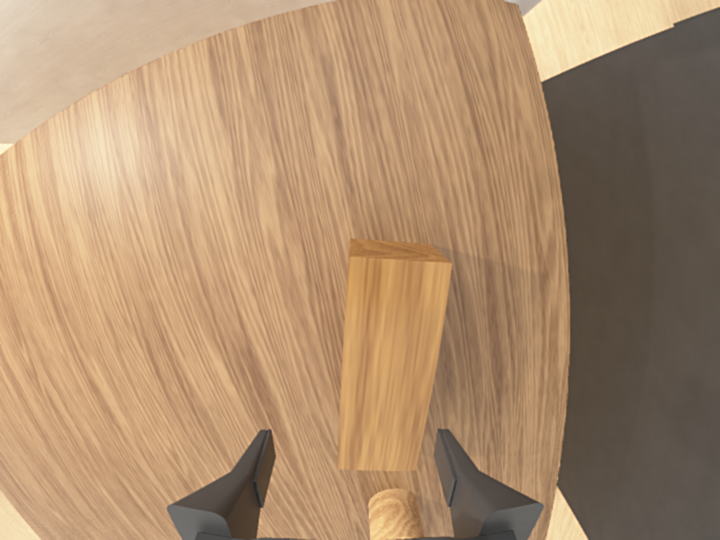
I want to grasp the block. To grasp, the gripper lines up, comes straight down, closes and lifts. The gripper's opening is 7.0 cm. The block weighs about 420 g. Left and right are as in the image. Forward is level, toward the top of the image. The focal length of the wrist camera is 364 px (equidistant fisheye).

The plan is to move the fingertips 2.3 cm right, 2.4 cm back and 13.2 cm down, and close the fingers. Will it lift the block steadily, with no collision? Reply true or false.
true

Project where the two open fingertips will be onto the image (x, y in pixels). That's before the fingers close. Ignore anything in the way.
(339, 354) and (428, 353)

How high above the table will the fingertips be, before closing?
2.4 cm

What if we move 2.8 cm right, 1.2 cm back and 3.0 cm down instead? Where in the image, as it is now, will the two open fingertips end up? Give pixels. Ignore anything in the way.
(340, 424) and (472, 418)

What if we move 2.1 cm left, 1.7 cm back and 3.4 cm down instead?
(251, 423) and (381, 426)

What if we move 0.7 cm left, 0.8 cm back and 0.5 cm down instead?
(264, 448) and (417, 449)

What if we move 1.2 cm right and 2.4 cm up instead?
(294, 483) and (475, 477)

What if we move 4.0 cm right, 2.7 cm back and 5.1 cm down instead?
(362, 421) and (478, 415)

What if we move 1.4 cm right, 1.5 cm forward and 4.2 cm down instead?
(312, 368) and (448, 366)

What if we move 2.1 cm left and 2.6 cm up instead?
(210, 479) and (392, 488)
